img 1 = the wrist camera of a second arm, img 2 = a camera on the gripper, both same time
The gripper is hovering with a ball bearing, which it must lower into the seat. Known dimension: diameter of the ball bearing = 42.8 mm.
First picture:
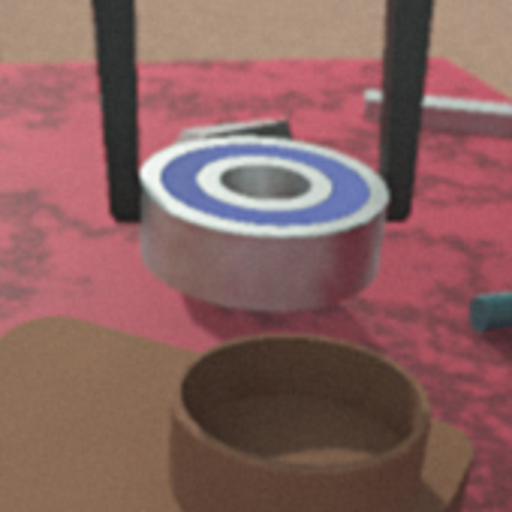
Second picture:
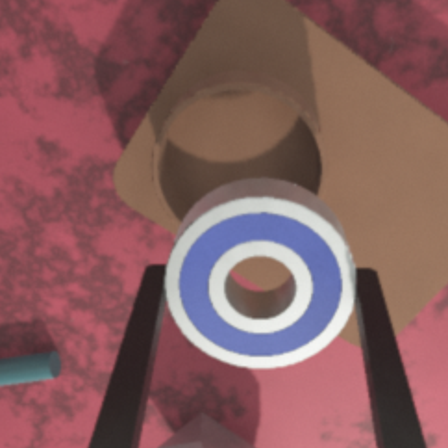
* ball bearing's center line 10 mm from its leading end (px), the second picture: (260,281)
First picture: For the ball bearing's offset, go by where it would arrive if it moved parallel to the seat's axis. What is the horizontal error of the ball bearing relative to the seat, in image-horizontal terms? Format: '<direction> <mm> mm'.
left 9.4 mm
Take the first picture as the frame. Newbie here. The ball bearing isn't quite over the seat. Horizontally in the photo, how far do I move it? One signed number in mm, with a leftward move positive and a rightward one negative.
-9.4 mm
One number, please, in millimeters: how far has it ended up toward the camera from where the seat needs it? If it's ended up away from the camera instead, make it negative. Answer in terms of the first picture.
-13.8 mm
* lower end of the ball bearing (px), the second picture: (260,261)
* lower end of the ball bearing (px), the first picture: (260,253)
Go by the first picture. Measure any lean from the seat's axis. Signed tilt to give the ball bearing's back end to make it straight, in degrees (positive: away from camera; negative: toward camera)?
+1.6°
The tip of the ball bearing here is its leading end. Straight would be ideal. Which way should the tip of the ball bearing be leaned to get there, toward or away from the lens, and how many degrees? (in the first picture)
Toward the lens, 1.6°
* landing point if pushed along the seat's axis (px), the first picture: (254,353)
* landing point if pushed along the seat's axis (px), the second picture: (261,226)
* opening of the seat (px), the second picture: (239,172)
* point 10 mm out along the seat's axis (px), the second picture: (237,186)
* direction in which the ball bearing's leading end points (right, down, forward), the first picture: [-0.09, 0.79, 0.60]
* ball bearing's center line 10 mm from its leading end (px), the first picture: (264,200)
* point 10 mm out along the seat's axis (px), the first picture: (306,346)
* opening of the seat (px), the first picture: (301,395)
